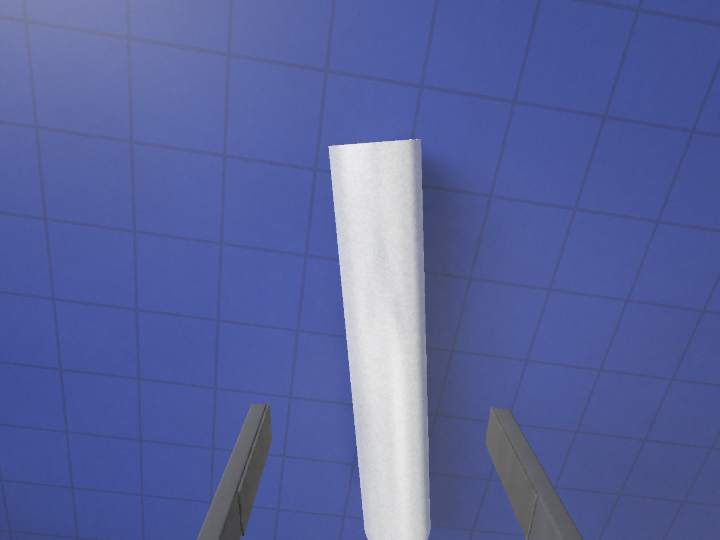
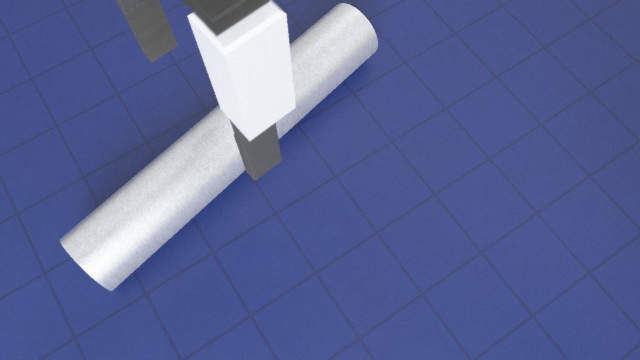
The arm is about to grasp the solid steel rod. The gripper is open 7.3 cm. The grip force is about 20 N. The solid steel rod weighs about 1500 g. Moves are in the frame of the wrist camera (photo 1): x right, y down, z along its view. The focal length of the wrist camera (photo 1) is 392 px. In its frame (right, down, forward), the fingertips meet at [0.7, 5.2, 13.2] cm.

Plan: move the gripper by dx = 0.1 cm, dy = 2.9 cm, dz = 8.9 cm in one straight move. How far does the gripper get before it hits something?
About 8.4 cm

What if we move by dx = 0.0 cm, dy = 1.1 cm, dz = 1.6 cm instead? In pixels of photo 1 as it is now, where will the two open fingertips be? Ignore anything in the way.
[280, 434] and [473, 438]

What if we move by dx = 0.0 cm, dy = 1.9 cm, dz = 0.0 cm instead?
[271, 478] and [487, 481]

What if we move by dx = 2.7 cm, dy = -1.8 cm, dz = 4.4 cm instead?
[352, 342] and [514, 346]

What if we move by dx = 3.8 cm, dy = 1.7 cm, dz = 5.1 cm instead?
[377, 415] and [532, 418]
